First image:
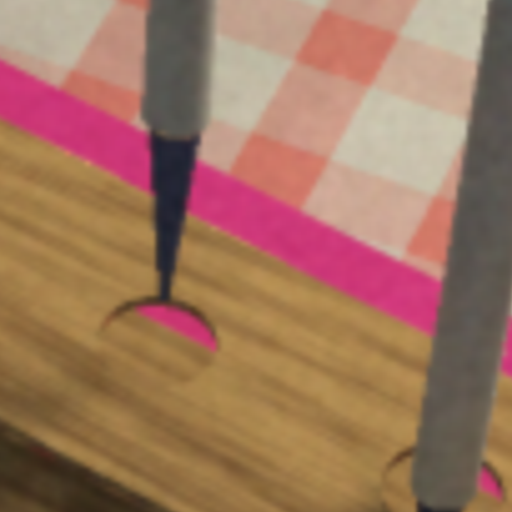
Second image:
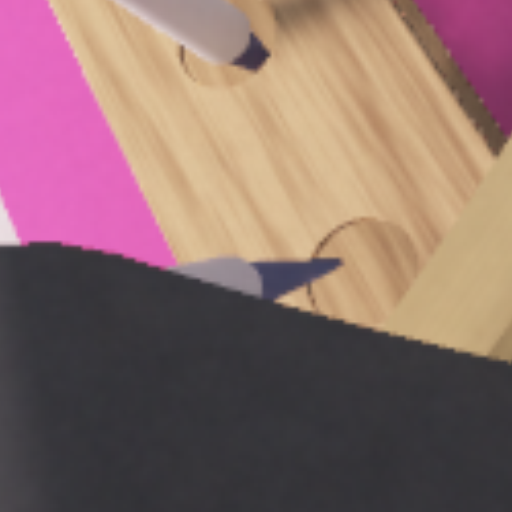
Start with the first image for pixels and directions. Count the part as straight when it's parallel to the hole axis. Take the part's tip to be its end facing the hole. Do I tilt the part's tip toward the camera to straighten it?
No.

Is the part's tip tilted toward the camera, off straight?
Yes.

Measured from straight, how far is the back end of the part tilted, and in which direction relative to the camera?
18.1°, away from the camera
